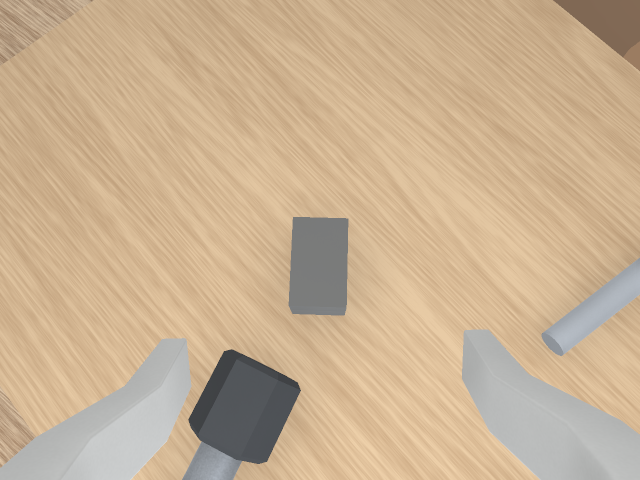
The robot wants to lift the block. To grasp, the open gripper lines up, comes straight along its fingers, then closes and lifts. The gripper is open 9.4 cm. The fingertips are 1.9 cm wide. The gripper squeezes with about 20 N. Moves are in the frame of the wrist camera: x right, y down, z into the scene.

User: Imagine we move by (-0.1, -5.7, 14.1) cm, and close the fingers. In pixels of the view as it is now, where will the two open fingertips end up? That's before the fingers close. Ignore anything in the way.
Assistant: (245, 216) and (399, 211)

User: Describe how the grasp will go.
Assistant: It's held firmly, and lifts cleanly.
